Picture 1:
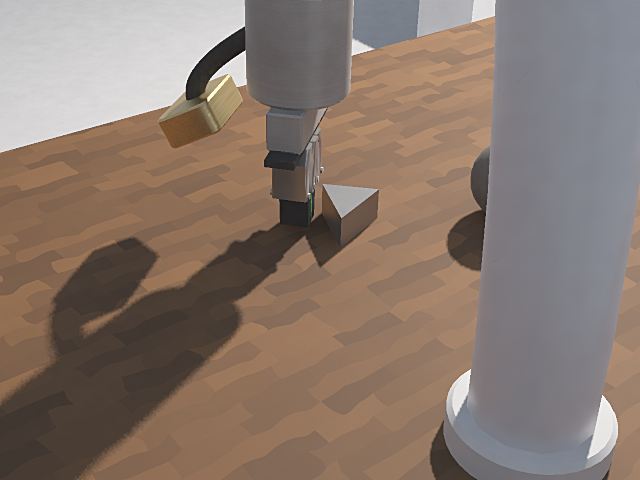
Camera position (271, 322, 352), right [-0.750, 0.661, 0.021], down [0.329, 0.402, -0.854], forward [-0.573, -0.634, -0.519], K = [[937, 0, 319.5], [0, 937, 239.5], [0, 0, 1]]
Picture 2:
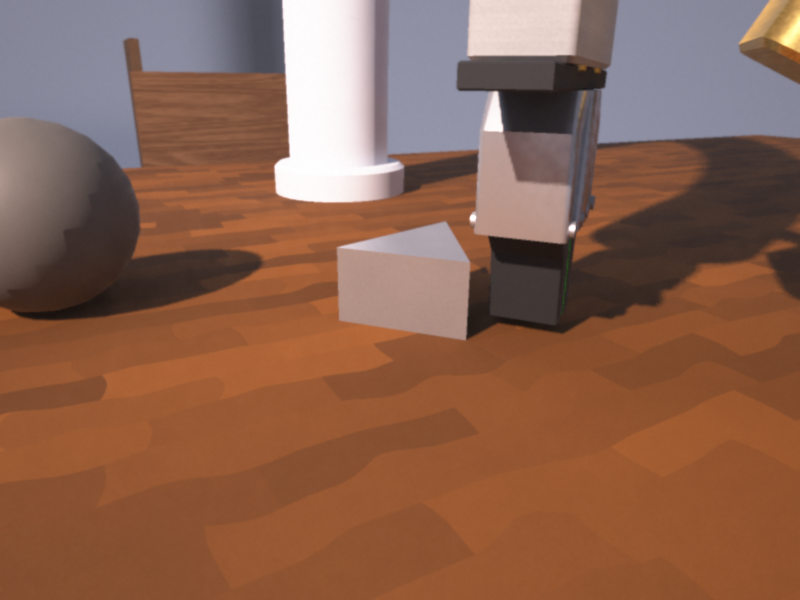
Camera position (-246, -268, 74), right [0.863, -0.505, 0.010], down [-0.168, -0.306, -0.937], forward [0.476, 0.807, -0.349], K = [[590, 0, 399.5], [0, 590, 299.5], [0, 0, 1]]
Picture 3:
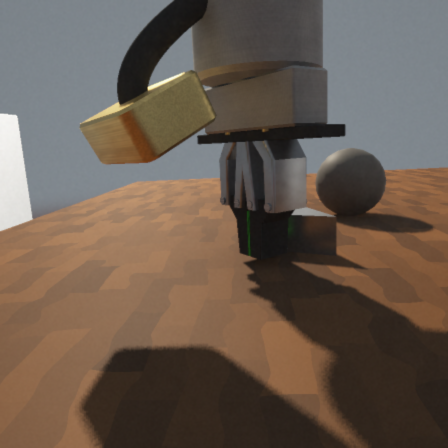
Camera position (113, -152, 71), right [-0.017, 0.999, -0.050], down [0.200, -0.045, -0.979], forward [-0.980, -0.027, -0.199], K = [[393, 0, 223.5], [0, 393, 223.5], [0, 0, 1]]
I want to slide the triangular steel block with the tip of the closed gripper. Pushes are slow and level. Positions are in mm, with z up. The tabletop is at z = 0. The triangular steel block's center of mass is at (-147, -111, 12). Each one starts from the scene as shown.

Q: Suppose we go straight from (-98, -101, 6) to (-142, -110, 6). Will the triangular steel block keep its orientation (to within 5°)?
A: No.

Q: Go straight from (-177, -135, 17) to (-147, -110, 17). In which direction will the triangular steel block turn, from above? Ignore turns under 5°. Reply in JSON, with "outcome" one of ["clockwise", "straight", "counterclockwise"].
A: {"outcome": "straight"}

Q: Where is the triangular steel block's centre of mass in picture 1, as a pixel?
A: (347, 211)
